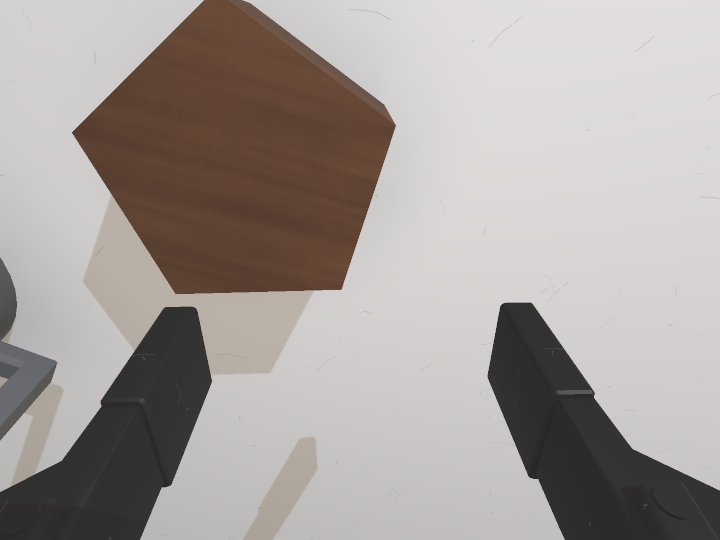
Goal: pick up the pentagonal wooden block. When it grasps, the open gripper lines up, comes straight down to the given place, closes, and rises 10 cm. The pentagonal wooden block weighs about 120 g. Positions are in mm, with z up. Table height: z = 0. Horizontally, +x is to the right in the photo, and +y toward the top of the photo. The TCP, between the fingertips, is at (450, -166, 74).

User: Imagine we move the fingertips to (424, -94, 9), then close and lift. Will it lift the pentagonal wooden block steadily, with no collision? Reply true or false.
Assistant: false
